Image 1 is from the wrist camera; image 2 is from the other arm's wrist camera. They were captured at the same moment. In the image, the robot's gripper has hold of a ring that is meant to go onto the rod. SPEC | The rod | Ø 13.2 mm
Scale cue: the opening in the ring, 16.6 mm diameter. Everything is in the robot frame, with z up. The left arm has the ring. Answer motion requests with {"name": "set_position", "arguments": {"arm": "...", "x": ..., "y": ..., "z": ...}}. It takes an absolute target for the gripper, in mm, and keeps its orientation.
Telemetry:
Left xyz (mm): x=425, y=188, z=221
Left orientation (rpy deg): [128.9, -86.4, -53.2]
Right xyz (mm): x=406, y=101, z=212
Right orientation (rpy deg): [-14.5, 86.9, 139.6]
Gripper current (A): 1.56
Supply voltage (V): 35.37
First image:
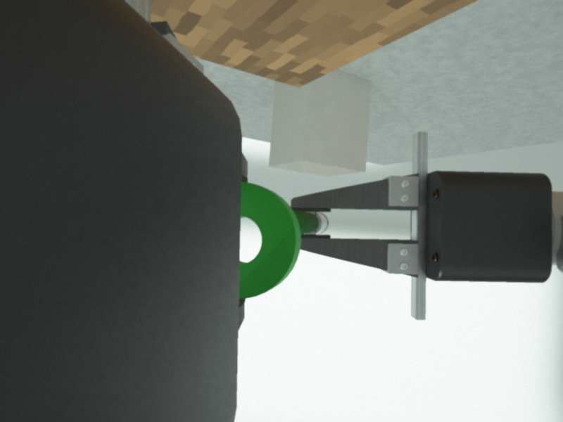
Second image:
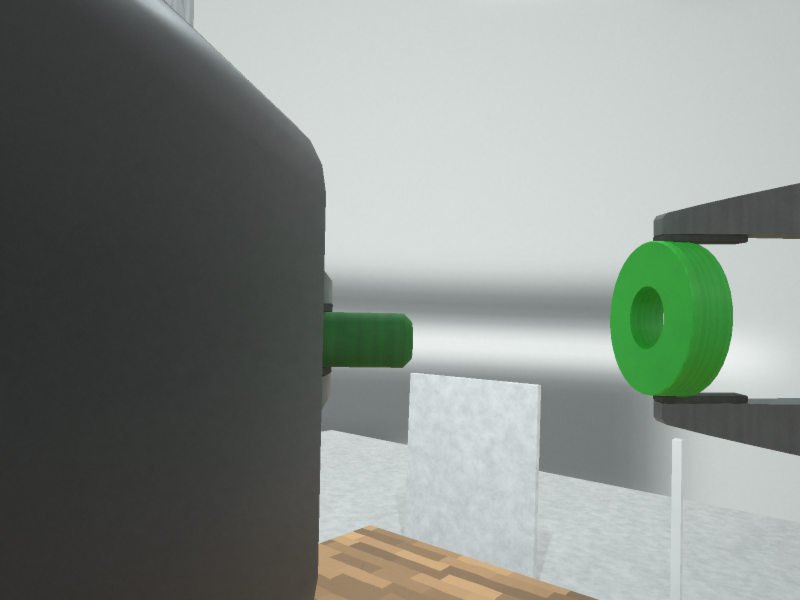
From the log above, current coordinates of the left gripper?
x=425, y=188, z=221

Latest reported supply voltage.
35.37 V
